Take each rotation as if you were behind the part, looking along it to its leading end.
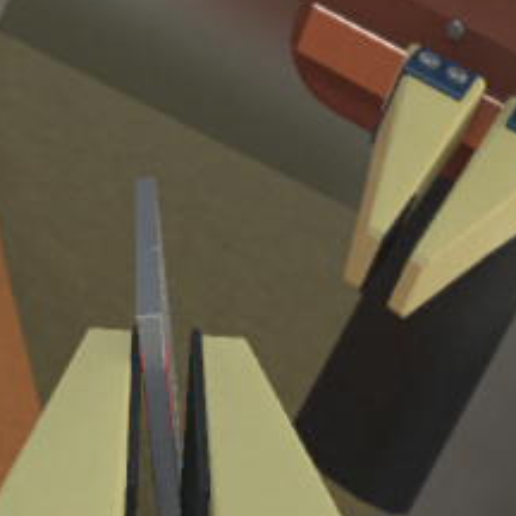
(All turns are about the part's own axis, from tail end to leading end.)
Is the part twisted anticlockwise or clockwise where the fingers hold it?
anticlockwise

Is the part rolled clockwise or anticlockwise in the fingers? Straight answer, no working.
anticlockwise
